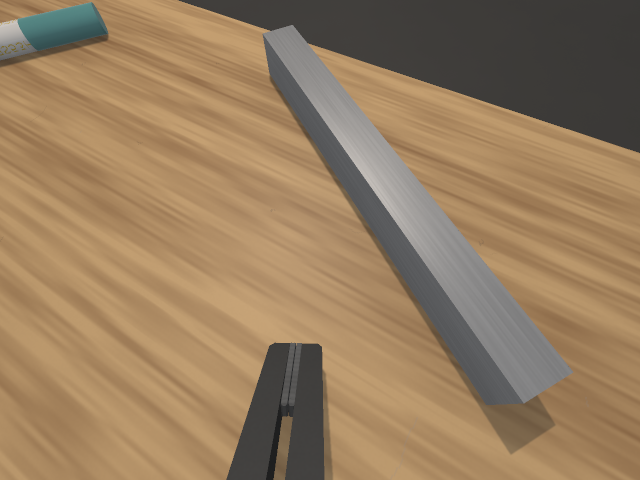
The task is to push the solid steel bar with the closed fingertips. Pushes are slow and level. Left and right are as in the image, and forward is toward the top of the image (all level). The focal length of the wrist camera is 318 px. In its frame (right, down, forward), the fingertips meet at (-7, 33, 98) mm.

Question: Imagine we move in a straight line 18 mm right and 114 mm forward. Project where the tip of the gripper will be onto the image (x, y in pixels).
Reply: (342, 100)

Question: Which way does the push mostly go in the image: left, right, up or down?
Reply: up

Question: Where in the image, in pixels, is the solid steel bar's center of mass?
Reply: (365, 167)

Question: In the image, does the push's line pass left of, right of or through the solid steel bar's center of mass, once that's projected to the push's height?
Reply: Left of it

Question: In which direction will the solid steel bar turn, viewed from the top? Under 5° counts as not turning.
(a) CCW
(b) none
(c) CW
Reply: c
